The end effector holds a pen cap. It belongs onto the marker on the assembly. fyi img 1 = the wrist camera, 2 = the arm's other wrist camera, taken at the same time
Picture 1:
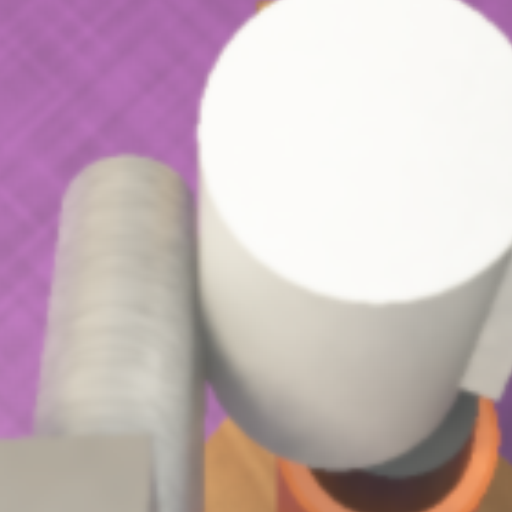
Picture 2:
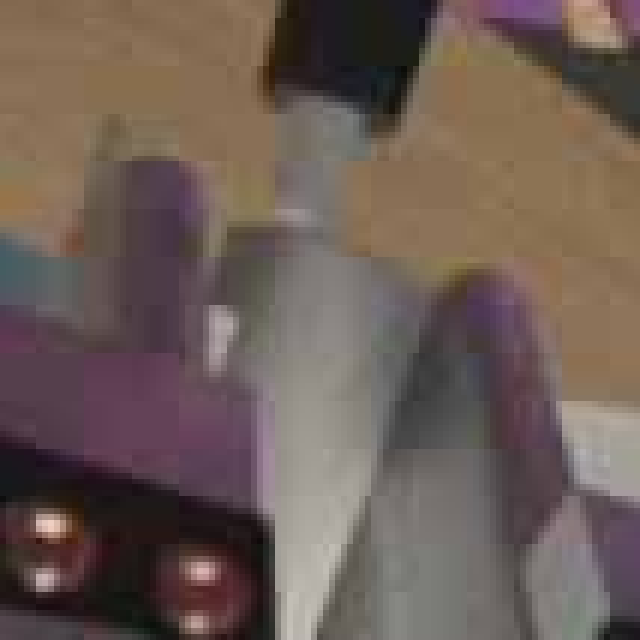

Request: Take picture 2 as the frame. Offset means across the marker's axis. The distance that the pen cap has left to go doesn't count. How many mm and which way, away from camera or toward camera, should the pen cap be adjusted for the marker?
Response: 2 mm toward the camera.
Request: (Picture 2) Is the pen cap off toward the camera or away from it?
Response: away
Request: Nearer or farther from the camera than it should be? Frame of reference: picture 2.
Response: farther
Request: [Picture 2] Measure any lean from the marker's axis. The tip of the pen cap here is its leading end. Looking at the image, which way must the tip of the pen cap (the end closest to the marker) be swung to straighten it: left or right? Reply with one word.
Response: left
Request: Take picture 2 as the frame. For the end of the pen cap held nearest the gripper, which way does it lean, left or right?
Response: left
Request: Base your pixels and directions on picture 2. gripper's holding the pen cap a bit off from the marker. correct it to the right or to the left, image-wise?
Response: to the left
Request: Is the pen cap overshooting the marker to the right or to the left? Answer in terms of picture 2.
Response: right
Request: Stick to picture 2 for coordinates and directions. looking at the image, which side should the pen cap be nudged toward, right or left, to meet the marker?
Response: left
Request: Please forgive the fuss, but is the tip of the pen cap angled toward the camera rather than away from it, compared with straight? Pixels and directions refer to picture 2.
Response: Yes
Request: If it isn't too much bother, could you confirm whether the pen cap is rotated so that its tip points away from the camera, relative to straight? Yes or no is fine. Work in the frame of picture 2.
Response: No
